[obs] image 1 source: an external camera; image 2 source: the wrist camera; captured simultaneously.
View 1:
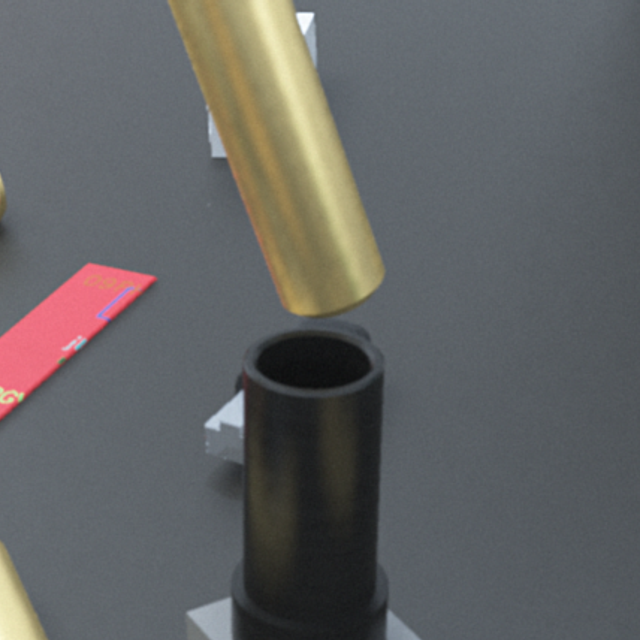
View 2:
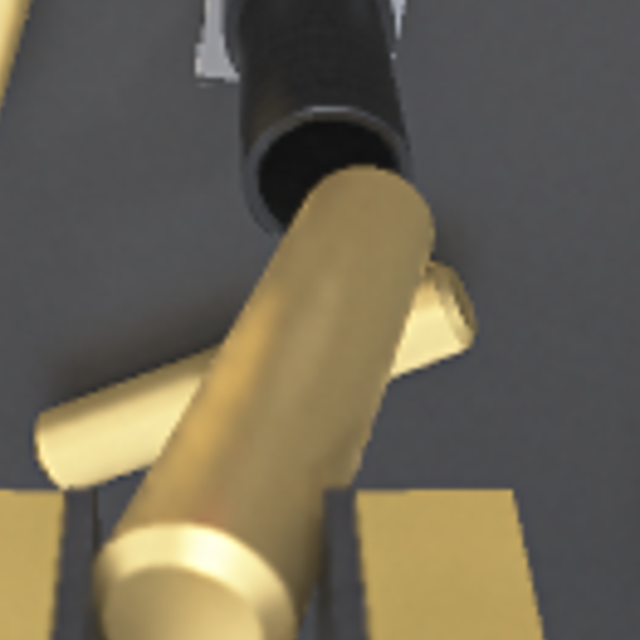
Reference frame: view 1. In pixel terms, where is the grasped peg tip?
[337, 296]
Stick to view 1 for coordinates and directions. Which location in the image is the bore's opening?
[313, 359]
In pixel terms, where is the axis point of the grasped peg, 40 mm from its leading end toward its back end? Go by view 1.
[249, 55]
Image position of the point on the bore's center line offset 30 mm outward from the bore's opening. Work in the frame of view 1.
[316, 174]
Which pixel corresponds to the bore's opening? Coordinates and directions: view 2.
[328, 182]
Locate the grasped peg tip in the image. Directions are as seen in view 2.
[369, 224]
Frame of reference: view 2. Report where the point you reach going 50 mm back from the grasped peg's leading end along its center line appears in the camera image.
[278, 424]
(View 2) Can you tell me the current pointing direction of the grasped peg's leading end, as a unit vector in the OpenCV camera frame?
[0.25, -0.31, 0.92]
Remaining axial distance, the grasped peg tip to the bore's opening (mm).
9.2 mm
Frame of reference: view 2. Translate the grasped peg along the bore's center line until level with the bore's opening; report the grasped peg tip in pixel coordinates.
[362, 183]
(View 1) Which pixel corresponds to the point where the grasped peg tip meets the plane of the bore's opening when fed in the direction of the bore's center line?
[335, 350]
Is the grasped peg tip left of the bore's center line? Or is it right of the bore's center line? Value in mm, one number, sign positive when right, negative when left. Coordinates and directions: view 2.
4.2
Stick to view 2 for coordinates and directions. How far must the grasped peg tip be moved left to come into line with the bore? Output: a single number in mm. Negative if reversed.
4.2
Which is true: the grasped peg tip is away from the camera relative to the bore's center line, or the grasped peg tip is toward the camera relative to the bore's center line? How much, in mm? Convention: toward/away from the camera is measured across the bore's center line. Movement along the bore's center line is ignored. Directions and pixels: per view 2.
Away, 0.8 mm
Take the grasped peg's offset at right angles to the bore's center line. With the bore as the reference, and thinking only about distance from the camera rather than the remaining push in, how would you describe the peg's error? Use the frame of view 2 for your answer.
Further from the camera than the target
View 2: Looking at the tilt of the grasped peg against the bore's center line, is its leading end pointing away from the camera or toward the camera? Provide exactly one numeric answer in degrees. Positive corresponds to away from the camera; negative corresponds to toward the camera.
14.1
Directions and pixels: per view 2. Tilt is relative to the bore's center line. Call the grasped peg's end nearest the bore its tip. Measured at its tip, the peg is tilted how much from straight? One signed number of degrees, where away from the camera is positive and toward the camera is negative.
+14.1°
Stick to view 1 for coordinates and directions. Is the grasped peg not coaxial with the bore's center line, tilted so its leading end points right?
Yes
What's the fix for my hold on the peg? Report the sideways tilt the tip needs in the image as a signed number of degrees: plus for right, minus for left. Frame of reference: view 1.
-18.8°
